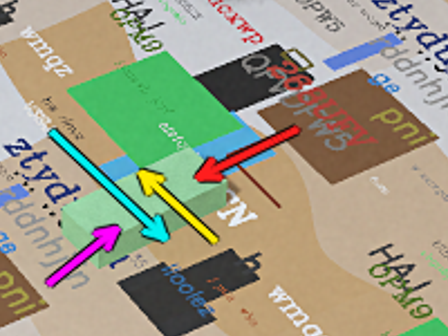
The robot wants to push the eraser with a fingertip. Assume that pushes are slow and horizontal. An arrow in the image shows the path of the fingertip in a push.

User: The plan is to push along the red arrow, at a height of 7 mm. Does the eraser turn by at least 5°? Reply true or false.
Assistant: false
